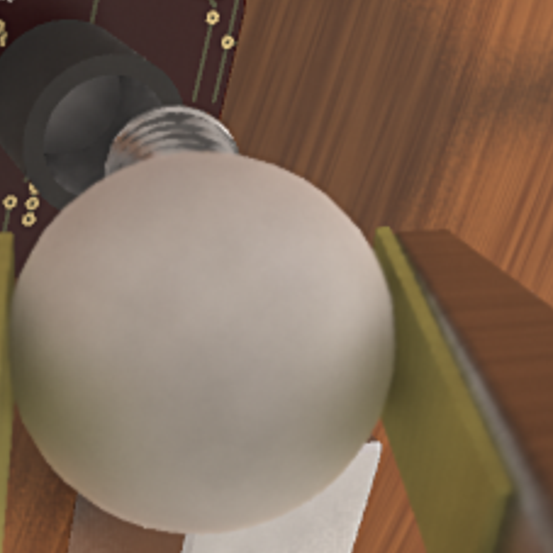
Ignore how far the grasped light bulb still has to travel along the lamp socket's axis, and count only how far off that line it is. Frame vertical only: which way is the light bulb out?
Toward the top

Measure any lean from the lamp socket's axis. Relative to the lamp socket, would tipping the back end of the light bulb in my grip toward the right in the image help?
Yes

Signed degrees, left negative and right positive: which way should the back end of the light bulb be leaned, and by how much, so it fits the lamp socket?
+20°

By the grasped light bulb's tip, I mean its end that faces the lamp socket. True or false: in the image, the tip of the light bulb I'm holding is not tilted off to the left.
True

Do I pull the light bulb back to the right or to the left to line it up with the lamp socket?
left

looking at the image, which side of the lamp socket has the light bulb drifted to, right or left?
right

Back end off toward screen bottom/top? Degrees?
Toward screen bottom, 4°

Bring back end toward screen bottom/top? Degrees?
Toward screen top, 4°
